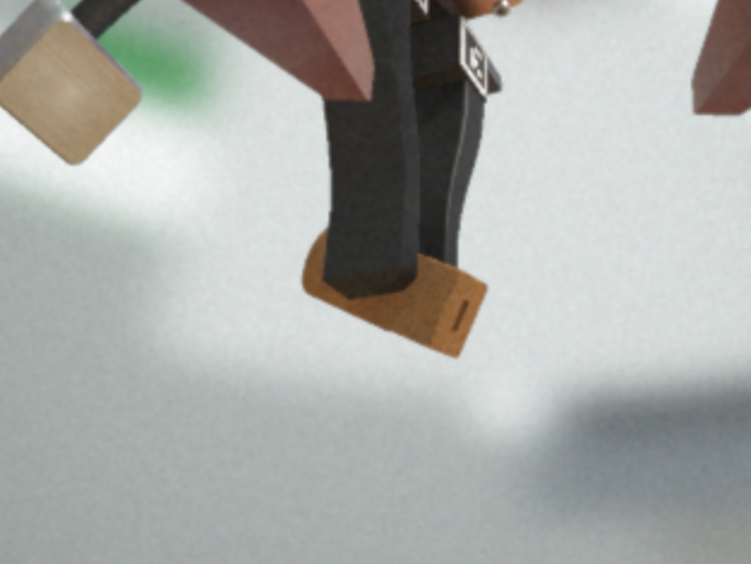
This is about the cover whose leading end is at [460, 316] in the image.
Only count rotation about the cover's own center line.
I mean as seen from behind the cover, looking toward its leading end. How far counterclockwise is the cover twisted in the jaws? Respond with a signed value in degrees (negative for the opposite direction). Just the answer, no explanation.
-8

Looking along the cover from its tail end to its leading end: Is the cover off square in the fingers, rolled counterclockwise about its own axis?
no
